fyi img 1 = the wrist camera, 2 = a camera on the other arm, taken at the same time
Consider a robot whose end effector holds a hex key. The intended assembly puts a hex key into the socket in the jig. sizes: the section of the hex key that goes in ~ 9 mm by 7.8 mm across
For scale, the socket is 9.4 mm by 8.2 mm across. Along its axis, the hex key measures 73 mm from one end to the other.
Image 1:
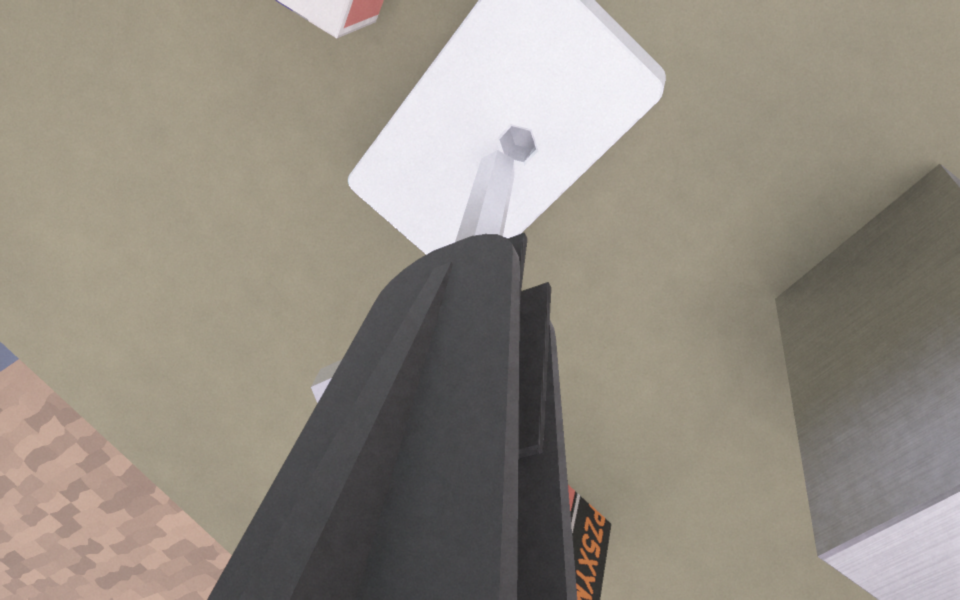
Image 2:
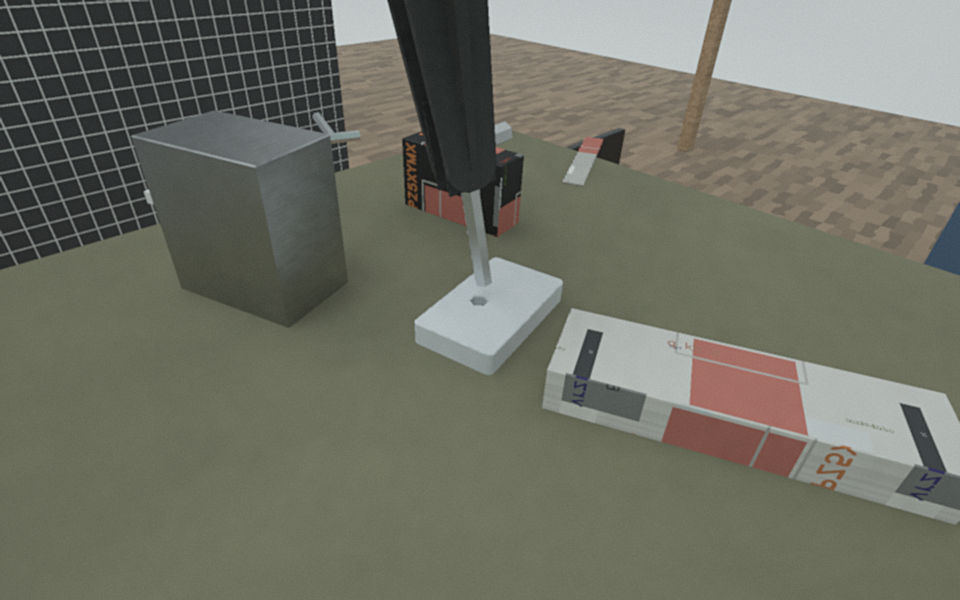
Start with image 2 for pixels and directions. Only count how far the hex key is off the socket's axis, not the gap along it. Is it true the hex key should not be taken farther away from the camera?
Yes

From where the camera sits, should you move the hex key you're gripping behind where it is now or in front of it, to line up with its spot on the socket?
In front

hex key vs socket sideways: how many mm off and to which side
2.1 mm, right

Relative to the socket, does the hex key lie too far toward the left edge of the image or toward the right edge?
It lies too far toward the right edge.

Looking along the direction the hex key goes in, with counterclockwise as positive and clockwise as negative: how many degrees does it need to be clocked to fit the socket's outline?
20°

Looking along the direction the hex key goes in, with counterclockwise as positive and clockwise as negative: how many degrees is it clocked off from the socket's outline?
-20°

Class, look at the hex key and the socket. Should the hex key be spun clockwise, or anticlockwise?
anticlockwise

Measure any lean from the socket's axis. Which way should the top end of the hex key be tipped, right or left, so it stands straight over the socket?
It should be tipped right.
